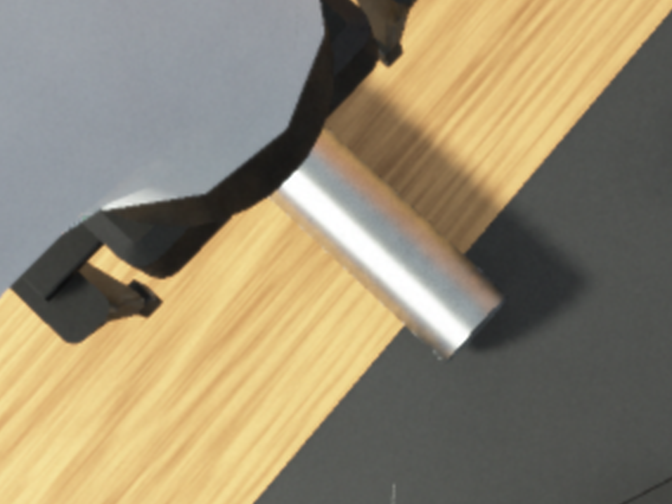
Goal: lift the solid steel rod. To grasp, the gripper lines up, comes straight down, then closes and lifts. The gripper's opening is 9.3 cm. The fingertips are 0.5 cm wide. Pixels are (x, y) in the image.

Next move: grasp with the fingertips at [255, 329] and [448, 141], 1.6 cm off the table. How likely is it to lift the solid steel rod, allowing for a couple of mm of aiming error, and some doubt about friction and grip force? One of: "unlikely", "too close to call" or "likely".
too close to call
